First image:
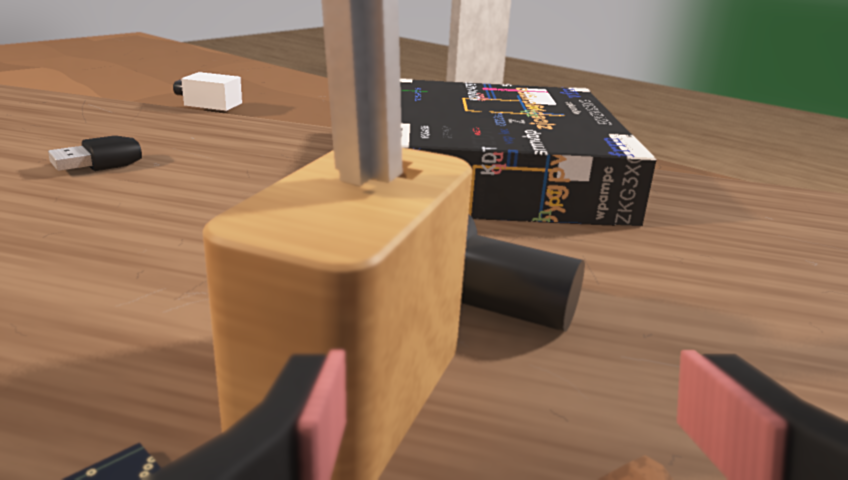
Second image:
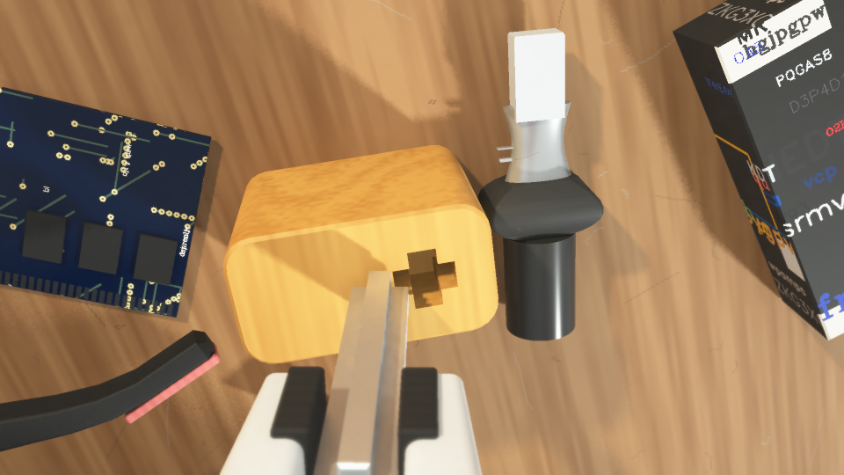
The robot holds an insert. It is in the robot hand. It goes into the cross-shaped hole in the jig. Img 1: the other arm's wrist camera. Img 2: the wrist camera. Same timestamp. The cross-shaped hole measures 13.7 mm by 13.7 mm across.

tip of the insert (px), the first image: x=368, y=173
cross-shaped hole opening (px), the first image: x=386, y=169
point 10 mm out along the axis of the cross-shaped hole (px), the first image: x=388, y=121
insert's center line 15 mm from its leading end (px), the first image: x=364, y=96
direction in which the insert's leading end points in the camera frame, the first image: [0.01, 0.86, 0.52]
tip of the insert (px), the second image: x=380, y=295
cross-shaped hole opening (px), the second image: x=425, y=279
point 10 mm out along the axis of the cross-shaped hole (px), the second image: x=430, y=300
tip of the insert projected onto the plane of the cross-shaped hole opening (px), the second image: x=380, y=290
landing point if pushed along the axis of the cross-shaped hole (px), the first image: x=368, y=185
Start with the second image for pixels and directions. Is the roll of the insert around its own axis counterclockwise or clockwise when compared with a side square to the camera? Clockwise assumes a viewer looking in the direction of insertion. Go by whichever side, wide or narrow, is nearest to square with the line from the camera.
counterclockwise
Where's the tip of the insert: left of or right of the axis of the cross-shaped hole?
left
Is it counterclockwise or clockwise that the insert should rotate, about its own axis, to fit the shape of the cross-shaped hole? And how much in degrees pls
7.7° counterclockwise
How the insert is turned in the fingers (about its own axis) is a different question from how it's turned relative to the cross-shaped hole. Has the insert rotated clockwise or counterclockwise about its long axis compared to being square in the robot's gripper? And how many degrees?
0.0°
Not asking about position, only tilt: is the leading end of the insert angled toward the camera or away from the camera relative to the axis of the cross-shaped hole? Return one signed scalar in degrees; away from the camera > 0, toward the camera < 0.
1.3
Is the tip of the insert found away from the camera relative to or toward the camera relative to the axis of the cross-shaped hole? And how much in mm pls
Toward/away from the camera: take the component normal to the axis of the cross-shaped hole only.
1 mm away
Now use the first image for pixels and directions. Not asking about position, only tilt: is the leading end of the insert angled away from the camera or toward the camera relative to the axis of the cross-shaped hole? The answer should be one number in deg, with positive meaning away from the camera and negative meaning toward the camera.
5.4
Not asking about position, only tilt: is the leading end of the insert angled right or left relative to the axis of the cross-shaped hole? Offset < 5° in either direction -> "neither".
neither
